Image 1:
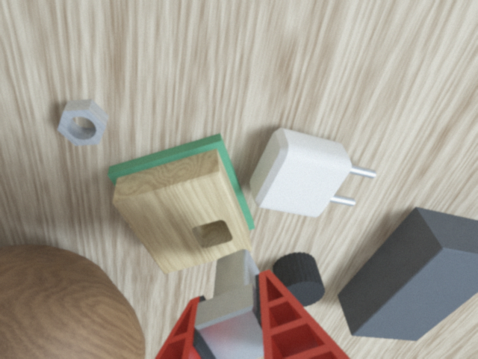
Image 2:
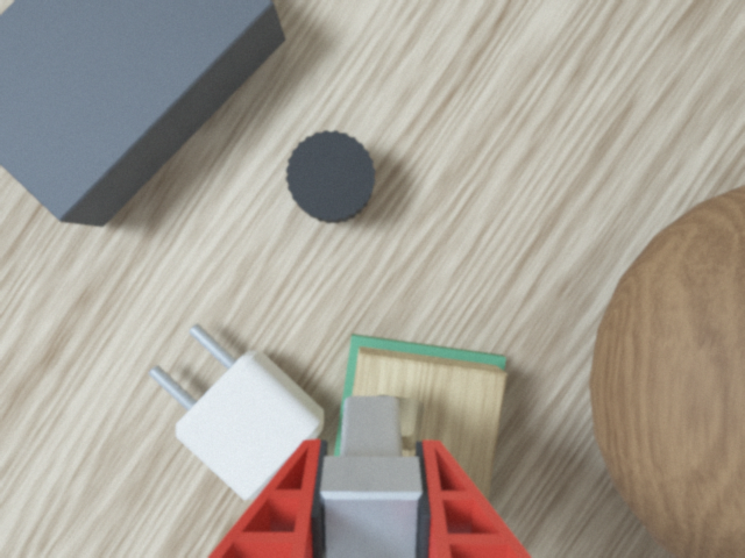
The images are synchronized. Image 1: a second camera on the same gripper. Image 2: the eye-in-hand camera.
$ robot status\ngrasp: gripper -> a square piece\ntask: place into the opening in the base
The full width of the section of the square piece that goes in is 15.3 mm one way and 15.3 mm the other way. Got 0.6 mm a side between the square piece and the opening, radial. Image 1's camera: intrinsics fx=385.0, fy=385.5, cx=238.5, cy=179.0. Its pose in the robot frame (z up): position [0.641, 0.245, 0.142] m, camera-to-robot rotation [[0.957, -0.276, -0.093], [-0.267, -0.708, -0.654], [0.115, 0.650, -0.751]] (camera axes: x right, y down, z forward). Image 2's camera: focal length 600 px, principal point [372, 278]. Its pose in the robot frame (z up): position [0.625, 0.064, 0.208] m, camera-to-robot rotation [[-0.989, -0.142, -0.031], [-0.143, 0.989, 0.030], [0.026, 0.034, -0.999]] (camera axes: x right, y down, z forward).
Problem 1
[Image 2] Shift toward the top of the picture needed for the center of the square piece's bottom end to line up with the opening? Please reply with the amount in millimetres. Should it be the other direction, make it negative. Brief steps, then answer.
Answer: Leading end at [371, 417], opening at [395, 422]
Gap along the axis ≈ 17.5 mm
Pushed straight in, it lands at [370, 403]
Its miss has a component of 19.9 px toward the top of the picture
Scale that way ≈ 3.18 px/mm
Offset = 19.9 / 3.18 = 6.3 mm
Answer: -6.3
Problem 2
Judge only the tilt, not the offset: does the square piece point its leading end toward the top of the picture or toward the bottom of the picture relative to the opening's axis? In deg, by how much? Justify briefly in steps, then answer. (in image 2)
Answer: Leading end at [371, 417]
30 mm back along its center line: [371, 492]
If it were straight, that would be at [374, 452]
The difference has a component of 43.3 px toward the bottom of the picture
At about 4.22 px/mm, that's 43.3 / 4.22 = 10.3 mm
Its rear end leans asin(10.3 / 30) = 20° that way, so its leading end points toward the top of the picture
Answer: 20 degrees up
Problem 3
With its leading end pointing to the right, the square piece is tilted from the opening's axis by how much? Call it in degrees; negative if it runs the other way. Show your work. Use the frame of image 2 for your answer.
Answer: Leading end at [371, 417]
30 mm back along its center line: [371, 492]
If it were straight, that would be at [374, 452]
The difference has a component of 3.6 px to the left
At about 4.27 px/mm, that's 3.6 / 4.27 = 0.8 mm
Its rear end leans asin(0.8 / 30) = 2° that way, so its leading end points to the right
Answer: 2
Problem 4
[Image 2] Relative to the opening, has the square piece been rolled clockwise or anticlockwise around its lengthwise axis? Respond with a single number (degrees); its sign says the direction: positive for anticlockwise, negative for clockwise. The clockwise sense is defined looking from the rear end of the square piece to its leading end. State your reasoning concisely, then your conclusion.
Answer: Across its leading end, its midline runs from [346, 417] to [396, 418]
Matched to the opening, that would run from [346, 414] to [396, 421]
So it's rolled about 8° anticlockwise
Answer: 8
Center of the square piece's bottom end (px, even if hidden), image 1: [237, 266]
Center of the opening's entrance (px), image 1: [212, 234]
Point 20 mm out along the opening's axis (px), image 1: [215, 270]
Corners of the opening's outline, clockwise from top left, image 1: [189, 228], [224, 218], [234, 240], [201, 249]
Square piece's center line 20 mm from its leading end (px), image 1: [237, 296]
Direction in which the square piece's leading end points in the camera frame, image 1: [0.00, -0.37, 0.93]
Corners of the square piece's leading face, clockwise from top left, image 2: [346, 396], [397, 396], [396, 438], [346, 438]
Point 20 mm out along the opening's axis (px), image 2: [400, 442]
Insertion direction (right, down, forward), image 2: [-0.03, -0.03, 1.00]
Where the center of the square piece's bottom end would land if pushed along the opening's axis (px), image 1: [233, 236]
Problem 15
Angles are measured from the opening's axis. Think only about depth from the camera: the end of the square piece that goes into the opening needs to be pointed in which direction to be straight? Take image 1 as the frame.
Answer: Toward the camera
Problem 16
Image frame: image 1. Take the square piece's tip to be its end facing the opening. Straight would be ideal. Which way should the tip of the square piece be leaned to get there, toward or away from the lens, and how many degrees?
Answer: Toward the lens, 19°
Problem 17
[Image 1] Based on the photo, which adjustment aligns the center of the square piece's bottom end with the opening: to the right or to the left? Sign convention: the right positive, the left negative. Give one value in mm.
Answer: -9.7
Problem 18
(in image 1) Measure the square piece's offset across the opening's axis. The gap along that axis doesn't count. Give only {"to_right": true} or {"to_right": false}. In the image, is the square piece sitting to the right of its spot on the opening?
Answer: {"to_right": true}
